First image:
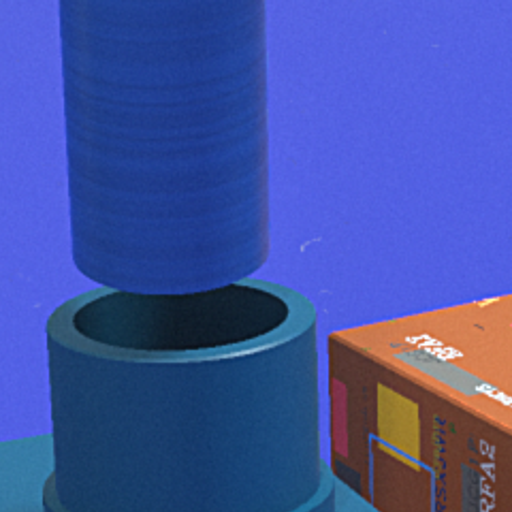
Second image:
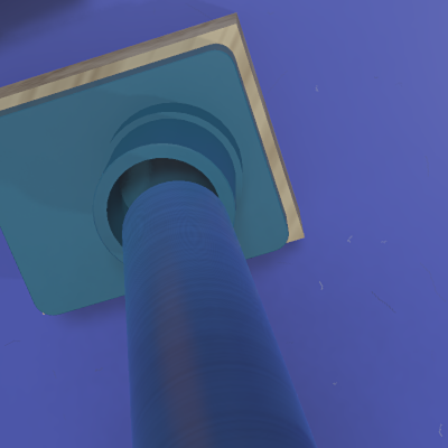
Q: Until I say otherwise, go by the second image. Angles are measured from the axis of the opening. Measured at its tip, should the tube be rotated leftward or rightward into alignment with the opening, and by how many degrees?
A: Rightward, 8.4°
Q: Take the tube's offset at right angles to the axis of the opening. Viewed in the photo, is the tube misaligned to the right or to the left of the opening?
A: Right
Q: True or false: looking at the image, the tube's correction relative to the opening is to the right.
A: False
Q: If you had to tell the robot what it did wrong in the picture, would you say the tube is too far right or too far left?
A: I'd say it's too far right.
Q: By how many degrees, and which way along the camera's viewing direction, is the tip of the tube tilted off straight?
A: 2.0° away from the camera
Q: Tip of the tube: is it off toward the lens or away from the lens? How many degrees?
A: Away from the lens, 2.0°
